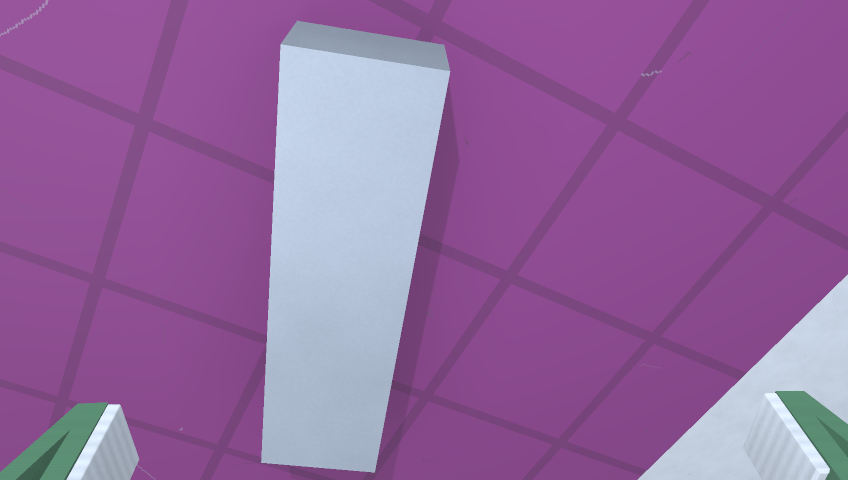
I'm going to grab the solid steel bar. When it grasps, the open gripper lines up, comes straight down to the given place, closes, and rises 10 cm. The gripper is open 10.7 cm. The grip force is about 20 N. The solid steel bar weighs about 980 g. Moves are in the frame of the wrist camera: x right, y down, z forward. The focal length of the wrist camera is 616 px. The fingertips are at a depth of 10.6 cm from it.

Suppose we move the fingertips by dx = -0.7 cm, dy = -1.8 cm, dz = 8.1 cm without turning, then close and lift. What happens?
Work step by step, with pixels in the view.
Open fingertips: [233, 287] and [586, 283]
Their height above the table: 0.9 cm
Way in: clear.
The fingers overlap it by 1.6 cm from their tips.
Width at the pads: 3.7 cm
Once gripped, the pads press on it head-on.
Weight: about 980 g
Center of mass: [341, 279], 0.5 cm horizontally from the middle of where it's gripped
The pads can hold that.
Answer: It's held firmly, and lifts cleanly.
